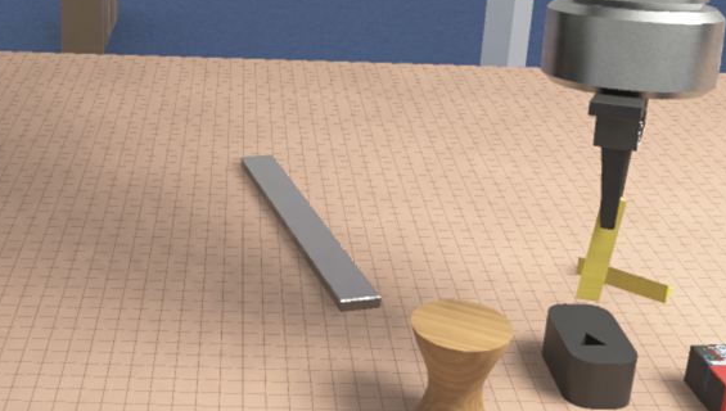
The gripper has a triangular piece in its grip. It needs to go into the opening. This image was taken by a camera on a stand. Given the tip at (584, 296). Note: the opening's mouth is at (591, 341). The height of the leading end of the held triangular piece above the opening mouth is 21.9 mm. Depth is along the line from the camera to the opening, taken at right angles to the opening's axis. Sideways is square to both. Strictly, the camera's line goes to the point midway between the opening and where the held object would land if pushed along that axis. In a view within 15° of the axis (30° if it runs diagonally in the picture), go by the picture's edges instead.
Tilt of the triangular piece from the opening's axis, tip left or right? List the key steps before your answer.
Tip at (584, 296)
30 mm back along its center line: (601, 235)
If it were straight, that would be at (594, 235)
The difference has a component of 7.2 px right
At about 2.44 px/mm, that's 7.2 / 2.44 = 3.0 mm
Its tail end leans asin(3.0 / 30) = 6° that way, so its tip points left
Answer: left
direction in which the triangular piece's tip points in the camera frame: [-0.14, 0.93, 0.34]
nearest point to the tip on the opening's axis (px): (598, 297)
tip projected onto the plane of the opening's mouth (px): (578, 340)
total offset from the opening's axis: 5.8 mm
